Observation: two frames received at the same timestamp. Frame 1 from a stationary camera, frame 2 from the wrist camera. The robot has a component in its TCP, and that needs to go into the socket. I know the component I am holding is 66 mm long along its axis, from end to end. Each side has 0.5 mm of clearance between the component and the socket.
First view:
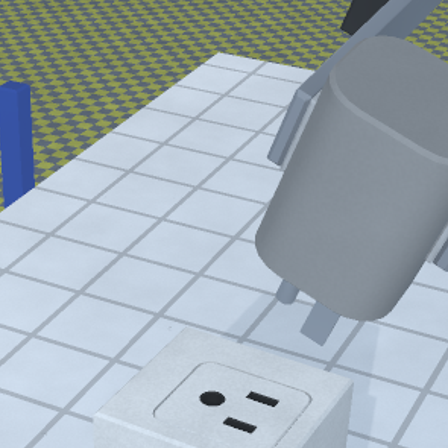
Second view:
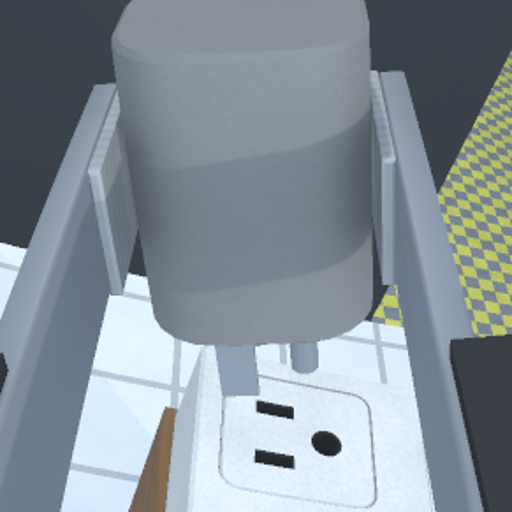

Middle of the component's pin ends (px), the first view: (305, 311)
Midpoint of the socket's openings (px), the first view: (233, 405)
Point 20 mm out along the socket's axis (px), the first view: (236, 338)
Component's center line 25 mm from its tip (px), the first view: (344, 239)
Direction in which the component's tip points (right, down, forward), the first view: [-0.26, 0.60, 0.75]
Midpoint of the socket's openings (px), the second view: (299, 438)
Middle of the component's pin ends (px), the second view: (271, 368)
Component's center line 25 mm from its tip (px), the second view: (260, 253)
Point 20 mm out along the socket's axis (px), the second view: (330, 380)
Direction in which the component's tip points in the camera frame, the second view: [0.01, 0.91, 0.41]
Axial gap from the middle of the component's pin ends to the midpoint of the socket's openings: 28 mm
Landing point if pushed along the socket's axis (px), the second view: (230, 455)
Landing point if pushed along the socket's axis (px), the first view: (296, 407)

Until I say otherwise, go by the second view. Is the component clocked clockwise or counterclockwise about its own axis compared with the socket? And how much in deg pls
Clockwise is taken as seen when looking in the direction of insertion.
0.0°

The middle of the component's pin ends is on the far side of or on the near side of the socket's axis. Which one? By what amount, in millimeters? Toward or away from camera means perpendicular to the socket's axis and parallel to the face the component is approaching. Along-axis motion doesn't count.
12 mm to the near side

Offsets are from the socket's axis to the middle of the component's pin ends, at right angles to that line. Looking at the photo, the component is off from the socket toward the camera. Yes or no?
Yes

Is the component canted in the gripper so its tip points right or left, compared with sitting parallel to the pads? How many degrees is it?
0.0°

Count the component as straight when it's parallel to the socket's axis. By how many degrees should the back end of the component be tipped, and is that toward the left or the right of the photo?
21.7°, toward the right.

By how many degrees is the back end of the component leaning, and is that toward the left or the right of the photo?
21.7°, toward the left.
